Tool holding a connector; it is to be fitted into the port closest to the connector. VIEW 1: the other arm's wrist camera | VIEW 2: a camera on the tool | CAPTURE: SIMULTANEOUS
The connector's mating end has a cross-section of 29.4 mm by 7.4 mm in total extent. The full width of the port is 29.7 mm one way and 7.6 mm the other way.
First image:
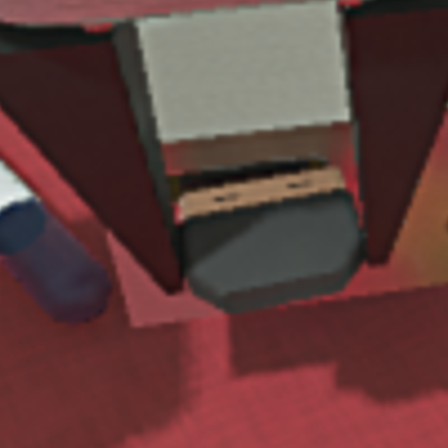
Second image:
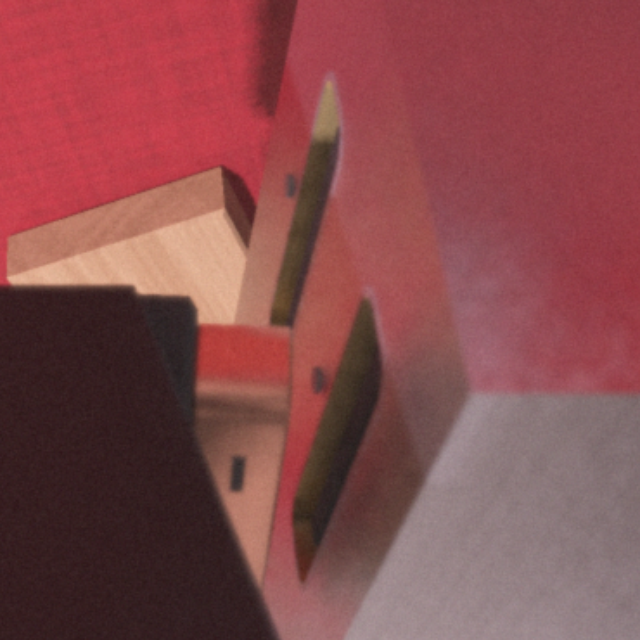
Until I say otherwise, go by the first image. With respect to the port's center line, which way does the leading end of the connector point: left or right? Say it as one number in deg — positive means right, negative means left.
-5

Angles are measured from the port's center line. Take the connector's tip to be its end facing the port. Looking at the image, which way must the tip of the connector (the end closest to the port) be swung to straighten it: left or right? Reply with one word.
right

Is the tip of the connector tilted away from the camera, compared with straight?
No

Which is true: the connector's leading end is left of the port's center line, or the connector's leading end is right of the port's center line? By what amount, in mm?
Right, 2.9 mm

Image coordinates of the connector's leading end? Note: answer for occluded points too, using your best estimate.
(262, 191)

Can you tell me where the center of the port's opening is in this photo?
(245, 180)

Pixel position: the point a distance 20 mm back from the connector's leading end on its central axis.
(280, 277)

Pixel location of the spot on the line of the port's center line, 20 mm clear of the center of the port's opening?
(252, 259)

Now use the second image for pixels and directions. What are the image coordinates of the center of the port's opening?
(330, 456)

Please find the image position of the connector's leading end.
(275, 478)

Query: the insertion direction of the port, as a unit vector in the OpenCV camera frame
[1.00, 0.00, 0.00]

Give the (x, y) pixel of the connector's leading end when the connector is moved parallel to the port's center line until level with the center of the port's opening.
(323, 478)

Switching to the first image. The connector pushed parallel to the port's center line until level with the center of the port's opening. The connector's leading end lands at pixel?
(260, 178)

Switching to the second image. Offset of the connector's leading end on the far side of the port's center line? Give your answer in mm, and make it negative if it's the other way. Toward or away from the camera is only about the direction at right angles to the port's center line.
2.5
